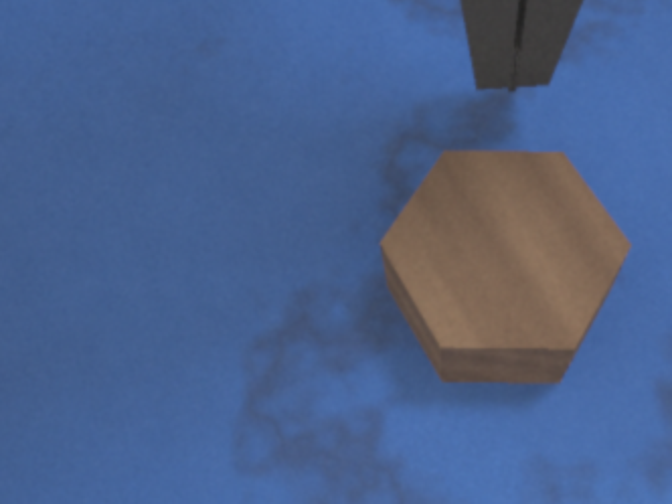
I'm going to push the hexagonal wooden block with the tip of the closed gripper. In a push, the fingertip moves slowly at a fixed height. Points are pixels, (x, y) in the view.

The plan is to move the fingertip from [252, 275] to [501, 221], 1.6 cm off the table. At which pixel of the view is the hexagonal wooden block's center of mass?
[502, 267]

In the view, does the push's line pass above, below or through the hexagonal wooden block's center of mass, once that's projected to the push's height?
Above it

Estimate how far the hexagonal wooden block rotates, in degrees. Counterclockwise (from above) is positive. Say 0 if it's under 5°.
-27
